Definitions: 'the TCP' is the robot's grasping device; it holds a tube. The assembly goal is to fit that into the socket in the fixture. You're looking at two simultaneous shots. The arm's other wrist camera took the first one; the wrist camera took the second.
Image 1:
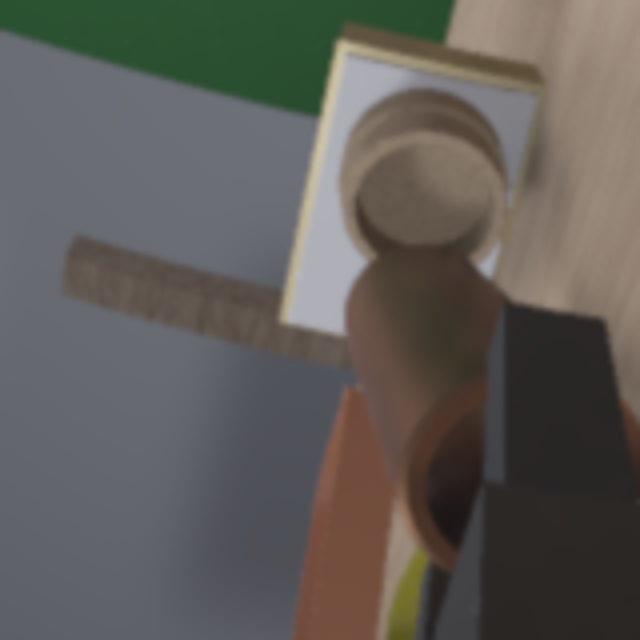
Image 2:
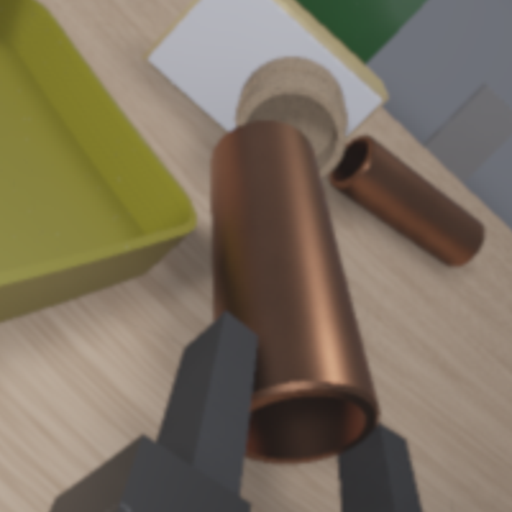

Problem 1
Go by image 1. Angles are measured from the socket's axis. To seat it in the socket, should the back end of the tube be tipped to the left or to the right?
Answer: left
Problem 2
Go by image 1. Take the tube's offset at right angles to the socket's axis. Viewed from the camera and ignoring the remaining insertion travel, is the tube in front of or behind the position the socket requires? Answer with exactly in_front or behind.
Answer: behind
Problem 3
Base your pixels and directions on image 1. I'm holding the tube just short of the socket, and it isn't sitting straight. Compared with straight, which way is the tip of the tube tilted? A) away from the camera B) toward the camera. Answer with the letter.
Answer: A
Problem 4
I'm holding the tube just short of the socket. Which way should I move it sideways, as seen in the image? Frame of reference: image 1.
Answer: Right.
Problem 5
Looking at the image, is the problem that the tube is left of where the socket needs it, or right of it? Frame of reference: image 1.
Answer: It's left of it.
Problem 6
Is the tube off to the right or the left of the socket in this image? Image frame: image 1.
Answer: The left
